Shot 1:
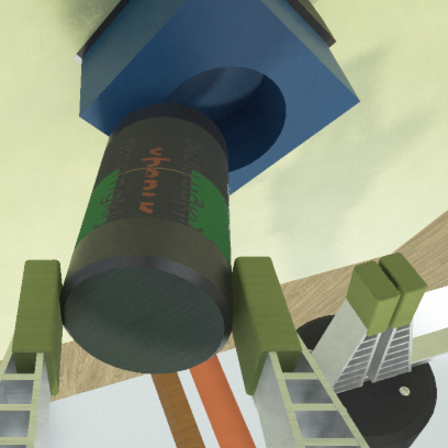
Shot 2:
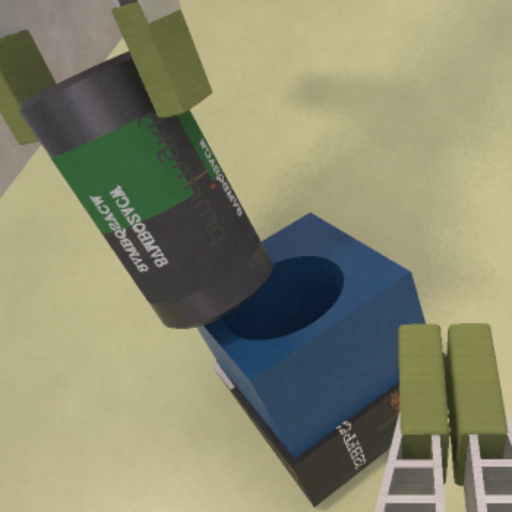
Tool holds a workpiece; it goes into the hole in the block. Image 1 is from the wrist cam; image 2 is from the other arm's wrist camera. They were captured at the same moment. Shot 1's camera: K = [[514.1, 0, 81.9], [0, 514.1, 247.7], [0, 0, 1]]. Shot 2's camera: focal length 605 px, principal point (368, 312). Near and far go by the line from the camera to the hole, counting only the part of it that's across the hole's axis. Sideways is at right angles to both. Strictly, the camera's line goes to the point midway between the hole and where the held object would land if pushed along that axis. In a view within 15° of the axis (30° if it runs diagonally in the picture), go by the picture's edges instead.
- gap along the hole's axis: 7.9 mm
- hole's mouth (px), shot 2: (282, 295)
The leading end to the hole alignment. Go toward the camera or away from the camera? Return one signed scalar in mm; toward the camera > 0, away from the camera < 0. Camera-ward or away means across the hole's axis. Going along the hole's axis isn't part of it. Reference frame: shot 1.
2.2
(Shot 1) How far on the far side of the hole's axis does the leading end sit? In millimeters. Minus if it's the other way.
2.2
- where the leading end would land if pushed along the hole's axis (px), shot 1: (163, 143)
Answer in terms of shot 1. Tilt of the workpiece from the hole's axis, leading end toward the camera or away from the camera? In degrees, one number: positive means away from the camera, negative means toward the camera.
9.8
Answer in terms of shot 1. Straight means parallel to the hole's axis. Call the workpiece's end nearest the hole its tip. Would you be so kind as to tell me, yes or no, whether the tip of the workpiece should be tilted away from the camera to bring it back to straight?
No
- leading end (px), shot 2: (220, 295)
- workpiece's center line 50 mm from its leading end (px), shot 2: (145, 171)
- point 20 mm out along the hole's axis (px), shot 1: (227, 160)
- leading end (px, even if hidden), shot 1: (165, 156)
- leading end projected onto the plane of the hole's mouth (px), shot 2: (229, 311)
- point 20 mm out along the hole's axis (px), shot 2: (262, 252)
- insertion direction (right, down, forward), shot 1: [0.02, -0.75, 0.66]
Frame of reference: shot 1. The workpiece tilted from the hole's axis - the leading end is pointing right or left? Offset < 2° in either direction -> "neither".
right
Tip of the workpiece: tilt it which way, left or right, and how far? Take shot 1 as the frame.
7.2° to the left
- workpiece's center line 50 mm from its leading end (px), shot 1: (153, 242)
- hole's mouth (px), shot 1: (219, 125)
